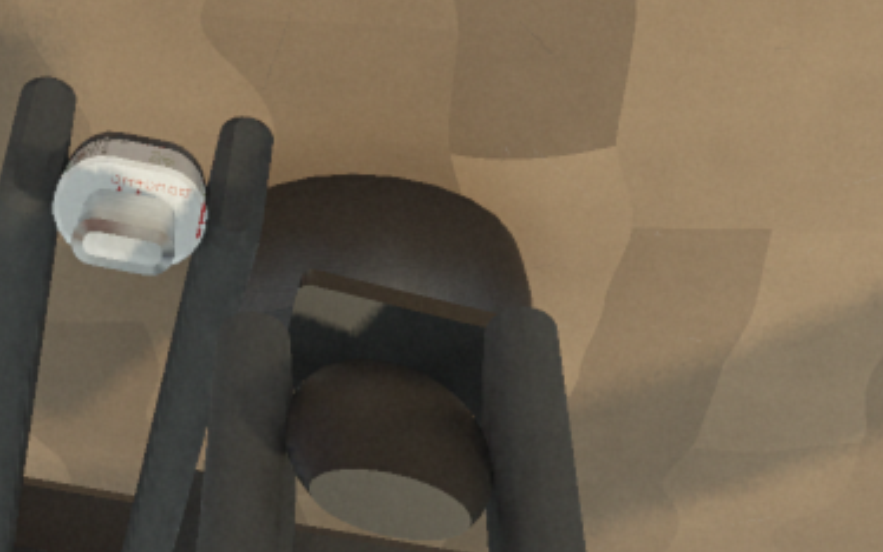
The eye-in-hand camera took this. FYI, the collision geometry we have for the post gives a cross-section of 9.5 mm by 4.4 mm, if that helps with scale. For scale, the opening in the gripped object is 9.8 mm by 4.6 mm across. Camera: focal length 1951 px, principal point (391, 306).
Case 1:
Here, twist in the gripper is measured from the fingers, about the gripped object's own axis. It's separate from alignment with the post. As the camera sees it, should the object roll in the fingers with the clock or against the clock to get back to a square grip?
against the clock

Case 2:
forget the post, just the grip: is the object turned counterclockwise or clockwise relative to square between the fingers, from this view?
clockwise

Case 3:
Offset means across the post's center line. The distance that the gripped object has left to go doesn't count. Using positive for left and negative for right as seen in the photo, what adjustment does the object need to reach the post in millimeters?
+24.3 mm

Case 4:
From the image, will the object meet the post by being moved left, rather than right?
Yes

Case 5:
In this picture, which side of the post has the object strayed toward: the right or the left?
It has strayed toward the right.

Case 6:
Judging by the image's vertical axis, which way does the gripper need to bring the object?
Up

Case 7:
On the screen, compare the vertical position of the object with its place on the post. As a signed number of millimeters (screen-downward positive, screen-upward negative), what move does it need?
-11.2 mm

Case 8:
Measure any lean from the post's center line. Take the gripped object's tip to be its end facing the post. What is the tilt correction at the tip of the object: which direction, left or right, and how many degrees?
Left, 5.6°

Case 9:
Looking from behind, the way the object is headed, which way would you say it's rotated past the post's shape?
Clockwise.

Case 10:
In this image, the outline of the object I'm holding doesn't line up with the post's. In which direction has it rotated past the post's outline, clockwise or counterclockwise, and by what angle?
Clockwise, 2.1°.

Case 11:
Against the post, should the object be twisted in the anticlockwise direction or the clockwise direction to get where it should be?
anticlockwise
